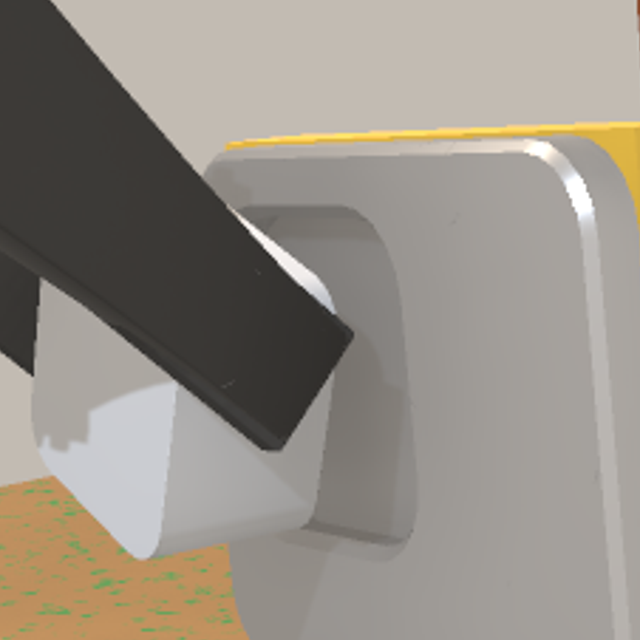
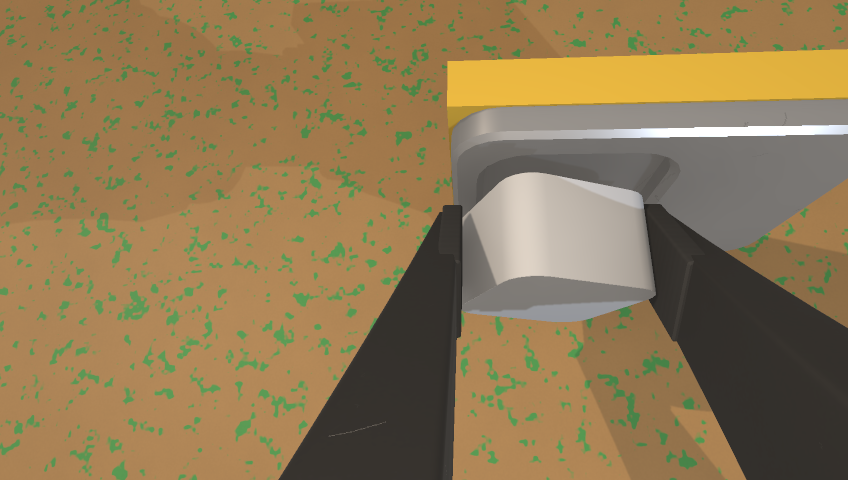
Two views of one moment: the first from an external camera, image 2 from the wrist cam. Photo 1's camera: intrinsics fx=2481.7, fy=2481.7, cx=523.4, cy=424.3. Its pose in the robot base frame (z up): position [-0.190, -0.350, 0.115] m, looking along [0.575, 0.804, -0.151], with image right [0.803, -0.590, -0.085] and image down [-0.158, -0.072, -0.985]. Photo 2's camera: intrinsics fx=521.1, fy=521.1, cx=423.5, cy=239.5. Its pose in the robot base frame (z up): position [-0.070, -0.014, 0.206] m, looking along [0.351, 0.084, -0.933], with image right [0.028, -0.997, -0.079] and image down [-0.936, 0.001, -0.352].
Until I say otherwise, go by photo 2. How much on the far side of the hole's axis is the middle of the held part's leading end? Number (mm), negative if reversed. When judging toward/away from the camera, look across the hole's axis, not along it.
-4.0

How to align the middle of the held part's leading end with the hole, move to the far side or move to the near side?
Far side

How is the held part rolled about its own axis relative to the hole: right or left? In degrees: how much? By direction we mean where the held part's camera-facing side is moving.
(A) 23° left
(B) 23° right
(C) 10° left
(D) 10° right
B

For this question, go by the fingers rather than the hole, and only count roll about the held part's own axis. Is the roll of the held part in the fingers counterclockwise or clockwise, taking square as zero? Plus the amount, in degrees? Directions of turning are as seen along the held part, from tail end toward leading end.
Clockwise, 23°
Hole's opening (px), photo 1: [312, 380]
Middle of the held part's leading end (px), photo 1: [255, 364]
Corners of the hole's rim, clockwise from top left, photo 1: [216, 218], [385, 220], [417, 557], [247, 522]
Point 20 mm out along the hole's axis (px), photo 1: [191, 401]
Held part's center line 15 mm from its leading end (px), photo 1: [165, 378]
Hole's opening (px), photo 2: [567, 199]
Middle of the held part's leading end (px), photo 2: [545, 212]
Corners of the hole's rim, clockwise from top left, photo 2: [485, 159], [686, 156], [628, 230], [481, 230]
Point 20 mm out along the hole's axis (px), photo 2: [572, 267]
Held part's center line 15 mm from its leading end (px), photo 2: [548, 264]
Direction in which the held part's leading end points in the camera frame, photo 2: [0.02, -0.93, 0.36]
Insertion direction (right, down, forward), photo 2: [0.03, -0.94, 0.35]
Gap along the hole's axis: 5.3 mm
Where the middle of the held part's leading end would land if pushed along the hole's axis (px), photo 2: [544, 195]
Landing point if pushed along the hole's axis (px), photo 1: [286, 359]
